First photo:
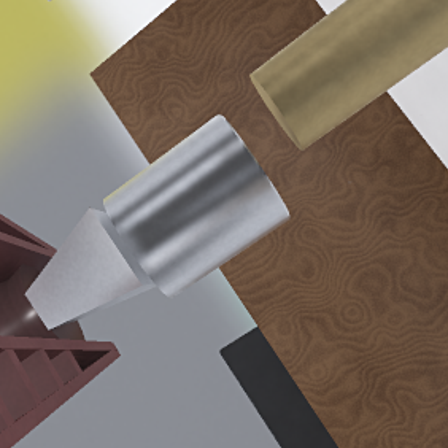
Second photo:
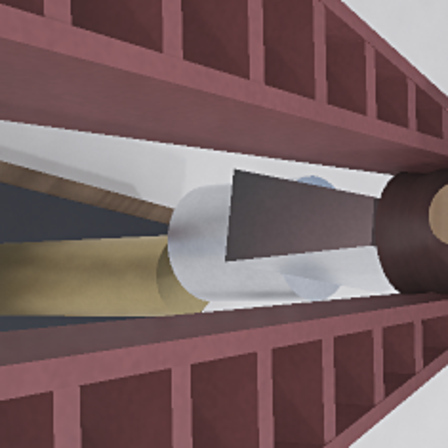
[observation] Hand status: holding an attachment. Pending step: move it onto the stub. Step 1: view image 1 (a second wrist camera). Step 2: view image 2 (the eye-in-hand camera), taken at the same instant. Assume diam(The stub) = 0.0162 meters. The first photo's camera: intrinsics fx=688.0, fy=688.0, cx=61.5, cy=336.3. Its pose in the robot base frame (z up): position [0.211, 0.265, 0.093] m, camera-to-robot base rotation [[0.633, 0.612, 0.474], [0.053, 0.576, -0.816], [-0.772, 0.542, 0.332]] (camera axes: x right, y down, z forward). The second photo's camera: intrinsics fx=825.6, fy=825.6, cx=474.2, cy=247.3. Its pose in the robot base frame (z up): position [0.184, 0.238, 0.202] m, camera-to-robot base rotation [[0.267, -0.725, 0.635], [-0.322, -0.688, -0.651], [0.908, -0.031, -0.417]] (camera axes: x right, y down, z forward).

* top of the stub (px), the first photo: [276, 113]
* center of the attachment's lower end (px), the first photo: [255, 166]
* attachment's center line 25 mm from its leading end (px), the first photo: [137, 249]
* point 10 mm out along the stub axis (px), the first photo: [227, 149]
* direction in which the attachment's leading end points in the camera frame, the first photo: [0.79, -0.54, -0.28]
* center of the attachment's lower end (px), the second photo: [212, 243]
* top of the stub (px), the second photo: [187, 275]
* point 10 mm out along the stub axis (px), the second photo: [227, 274]
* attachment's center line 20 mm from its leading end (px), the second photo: [294, 239]
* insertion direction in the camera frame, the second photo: [-0.91, 0.03, 0.42]
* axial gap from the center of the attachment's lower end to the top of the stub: 7.9 mm
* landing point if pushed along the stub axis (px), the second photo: [180, 244]
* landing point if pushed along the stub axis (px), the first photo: [295, 137]

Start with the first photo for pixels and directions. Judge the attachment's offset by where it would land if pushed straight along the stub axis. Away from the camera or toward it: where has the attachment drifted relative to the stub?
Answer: Toward it

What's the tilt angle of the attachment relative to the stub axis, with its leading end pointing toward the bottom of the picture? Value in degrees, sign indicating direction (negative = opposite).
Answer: 0.7

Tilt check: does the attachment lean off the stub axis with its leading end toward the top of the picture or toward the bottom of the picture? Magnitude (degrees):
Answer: 0.7 degrees down

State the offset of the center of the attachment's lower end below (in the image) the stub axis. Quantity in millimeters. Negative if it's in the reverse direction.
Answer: 5.4

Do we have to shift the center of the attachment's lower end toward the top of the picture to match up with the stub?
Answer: yes

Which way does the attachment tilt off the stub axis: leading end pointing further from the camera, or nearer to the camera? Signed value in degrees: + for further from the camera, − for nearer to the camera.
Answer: 2.9

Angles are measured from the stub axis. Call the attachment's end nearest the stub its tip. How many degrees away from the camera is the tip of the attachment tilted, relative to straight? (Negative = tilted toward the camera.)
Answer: 2.9°
